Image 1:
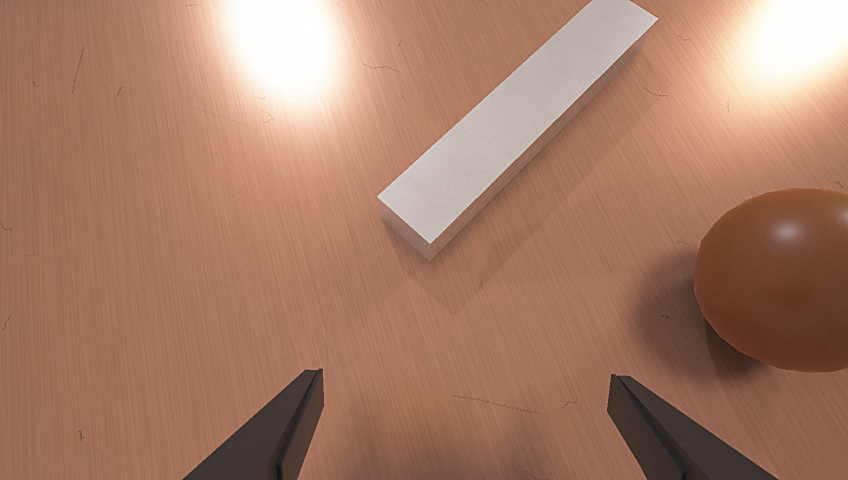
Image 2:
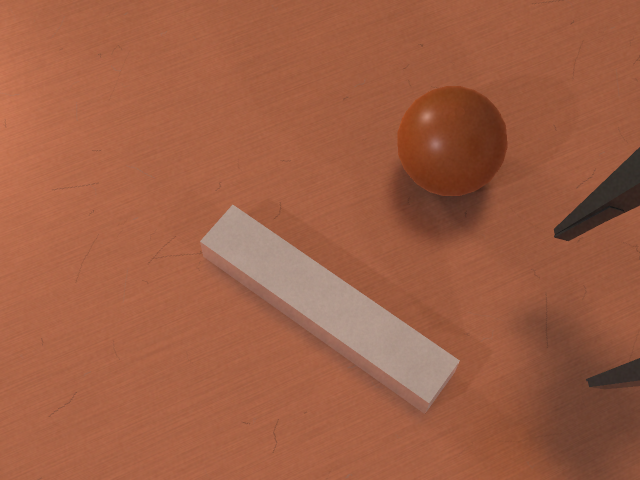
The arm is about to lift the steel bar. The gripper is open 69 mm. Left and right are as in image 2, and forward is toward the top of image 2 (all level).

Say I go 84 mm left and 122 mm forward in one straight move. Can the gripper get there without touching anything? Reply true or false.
false
